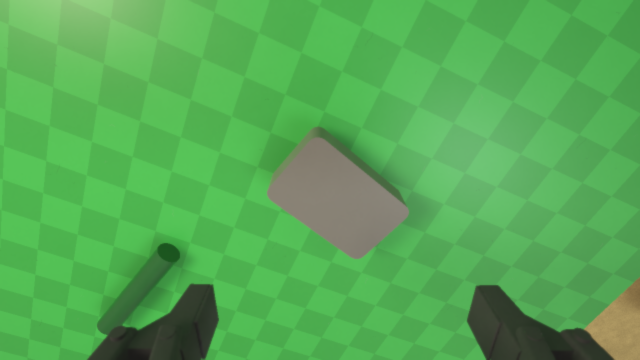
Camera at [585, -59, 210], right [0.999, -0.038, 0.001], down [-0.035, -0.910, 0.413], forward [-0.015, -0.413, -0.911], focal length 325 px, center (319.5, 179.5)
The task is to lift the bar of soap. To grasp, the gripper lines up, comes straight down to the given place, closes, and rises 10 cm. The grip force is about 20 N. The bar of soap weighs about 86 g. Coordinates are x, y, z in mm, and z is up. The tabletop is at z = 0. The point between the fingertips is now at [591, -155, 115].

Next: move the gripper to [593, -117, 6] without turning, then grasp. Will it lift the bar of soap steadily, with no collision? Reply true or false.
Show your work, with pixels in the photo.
Open fingertips: [257, 130] and [411, 131]
Their height above the table: 6 mm
Way in: clear.
The fingers overlap it by 18 mm from their tips.
They meet a corner or a slope.
That's too steep for friction to hold.
Answer: false

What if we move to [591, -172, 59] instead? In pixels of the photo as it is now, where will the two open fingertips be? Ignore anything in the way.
[250, 251] and [424, 252]

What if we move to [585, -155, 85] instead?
[221, 255] and [431, 256]

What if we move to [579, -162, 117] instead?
[188, 322] and [439, 323]

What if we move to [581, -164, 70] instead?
[226, 251] and [414, 252]
